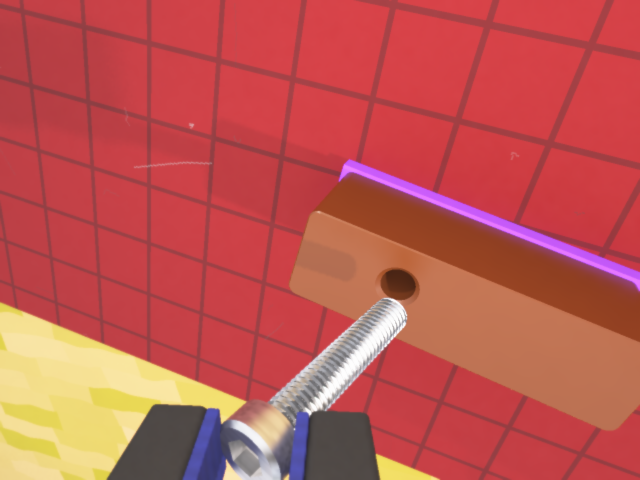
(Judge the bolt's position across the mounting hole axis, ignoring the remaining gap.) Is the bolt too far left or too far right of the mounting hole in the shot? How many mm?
Right, 0.8 mm
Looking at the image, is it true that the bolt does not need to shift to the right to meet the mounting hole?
Yes
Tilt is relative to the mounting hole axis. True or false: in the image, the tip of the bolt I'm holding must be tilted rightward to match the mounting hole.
False
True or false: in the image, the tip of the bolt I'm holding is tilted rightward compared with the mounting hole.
True
